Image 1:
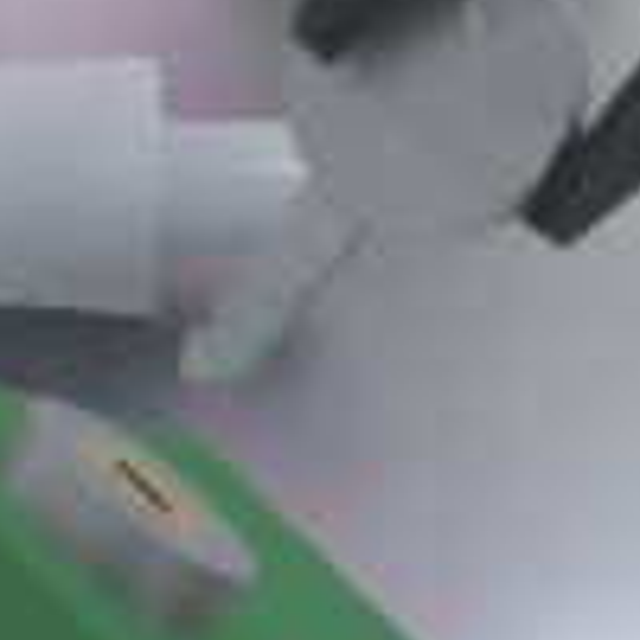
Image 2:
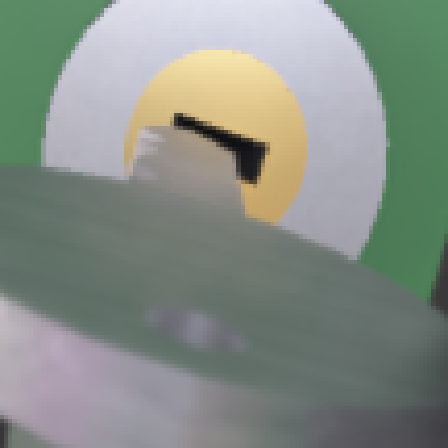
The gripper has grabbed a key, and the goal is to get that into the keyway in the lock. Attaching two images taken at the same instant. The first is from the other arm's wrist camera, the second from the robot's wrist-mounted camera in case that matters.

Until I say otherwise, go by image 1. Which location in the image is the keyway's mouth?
[142, 487]
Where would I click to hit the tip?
[193, 379]
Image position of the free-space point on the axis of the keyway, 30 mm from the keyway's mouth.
[360, 205]
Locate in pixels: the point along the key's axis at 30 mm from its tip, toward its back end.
[419, 104]
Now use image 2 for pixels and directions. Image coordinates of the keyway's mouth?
[216, 148]
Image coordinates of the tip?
[177, 149]
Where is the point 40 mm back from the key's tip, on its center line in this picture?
[184, 380]
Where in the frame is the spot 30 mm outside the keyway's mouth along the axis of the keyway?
[214, 271]
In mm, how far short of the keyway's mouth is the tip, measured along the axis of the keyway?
9.5 mm
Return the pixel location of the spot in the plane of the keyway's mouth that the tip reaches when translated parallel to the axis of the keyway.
[180, 121]
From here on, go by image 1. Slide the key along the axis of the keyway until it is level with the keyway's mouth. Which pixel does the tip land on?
[125, 466]
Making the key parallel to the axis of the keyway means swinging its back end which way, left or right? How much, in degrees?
Left, 1.8 degrees
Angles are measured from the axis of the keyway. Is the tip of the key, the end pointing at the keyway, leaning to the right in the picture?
No
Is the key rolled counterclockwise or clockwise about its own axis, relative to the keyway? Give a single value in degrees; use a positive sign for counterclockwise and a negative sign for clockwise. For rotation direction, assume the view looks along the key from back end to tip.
2.8
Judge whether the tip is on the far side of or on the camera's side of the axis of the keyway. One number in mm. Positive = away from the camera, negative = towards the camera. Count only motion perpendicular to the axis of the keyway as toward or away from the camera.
2.1
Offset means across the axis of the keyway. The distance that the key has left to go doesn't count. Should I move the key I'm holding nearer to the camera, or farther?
I should move it nearer.
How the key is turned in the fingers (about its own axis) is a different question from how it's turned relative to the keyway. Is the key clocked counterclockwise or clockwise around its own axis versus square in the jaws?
Clockwise
